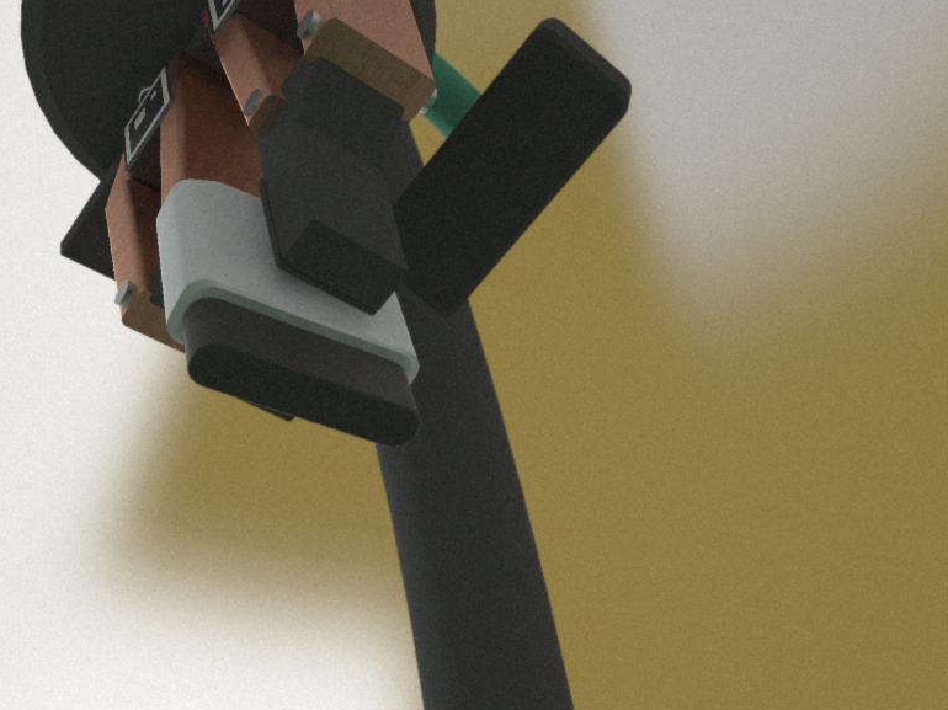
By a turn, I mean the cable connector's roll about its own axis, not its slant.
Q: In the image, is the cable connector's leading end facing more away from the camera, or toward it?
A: toward

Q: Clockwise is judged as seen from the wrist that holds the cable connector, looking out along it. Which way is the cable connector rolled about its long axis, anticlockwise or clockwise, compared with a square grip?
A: clockwise

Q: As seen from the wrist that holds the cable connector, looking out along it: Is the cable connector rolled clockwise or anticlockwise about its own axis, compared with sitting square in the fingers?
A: clockwise

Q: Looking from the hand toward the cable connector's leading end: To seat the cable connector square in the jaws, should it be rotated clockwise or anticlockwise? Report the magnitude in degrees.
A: anticlockwise, 7°
